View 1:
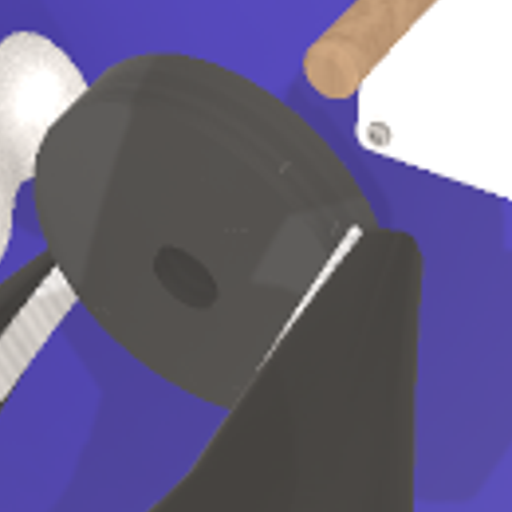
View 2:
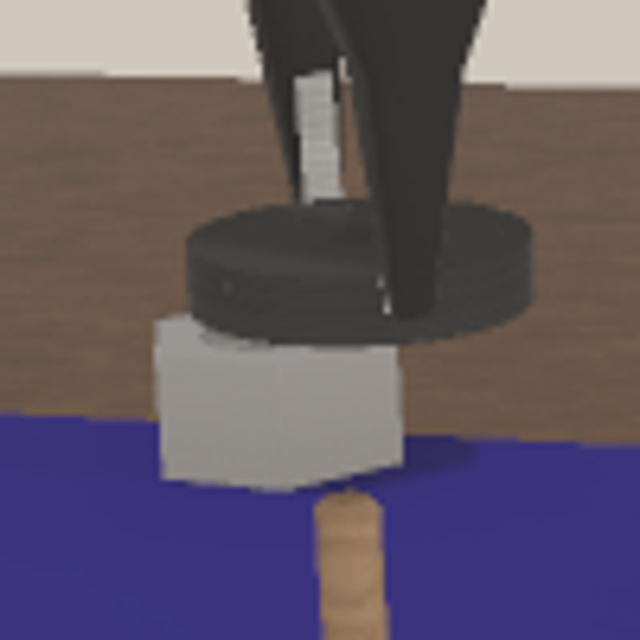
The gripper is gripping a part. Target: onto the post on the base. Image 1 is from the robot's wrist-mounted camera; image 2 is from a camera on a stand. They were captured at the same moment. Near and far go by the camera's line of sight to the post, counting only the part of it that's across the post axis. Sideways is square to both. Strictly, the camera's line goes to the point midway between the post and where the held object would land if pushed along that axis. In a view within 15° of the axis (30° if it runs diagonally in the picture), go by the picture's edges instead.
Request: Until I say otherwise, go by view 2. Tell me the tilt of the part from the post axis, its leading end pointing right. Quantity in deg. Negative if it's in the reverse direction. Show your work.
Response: Leading end at [361, 304]
10 mm back along its center line: [358, 214]
If it were straight, that would be at [355, 214]
The difference has a component of 2.7 px right
At about 9.25 px/mm, that's 2.7 / 9.25 = 0.3 mm
Its rear end leans asin(0.3 / 10) = 2° that way, so its leading end points left
=> -2
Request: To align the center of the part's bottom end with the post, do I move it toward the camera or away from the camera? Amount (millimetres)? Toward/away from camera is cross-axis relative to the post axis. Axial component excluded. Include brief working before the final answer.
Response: View 2: leading end at [361, 304], post at [346, 497]
View 1: leading end at [224, 223], post at [325, 76]
Let g be the gap along the axis, d the offset away from view 2's camera, and s the offset to the right in view 2
s ≈ 3.0 mm
In view 2 it looks 20.7 mm out along the axis: 0.96 g + 0.29 d = 20.7
In view 1 it looks 16.8 mm out along the axis: 0.7 g - 0.52 d + 0.49 s = 16.8
Solving: g = 21.7 mm, d = -0.3 mm
=> Away, 0.3 mm
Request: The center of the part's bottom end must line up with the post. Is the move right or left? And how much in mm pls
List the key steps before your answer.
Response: Leading end at [361, 304], post at [346, 497]
Gap along the axis ≈ 21.7 mm
Pushed straight on, it lands at [373, 496]
Its miss has a component of 27.1 px right
Scale that way ≈ 9.14 px/mm
Offset = 27.1 / 9.14 = 3.0 mm
=> Left, 3.0 mm
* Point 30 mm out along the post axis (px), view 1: [174, 256]
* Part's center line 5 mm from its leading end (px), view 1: [198, 258]
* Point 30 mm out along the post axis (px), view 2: [329, 231]
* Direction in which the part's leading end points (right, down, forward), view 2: [0.03, 0.98, 0.18]
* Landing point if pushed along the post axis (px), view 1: [327, 99]
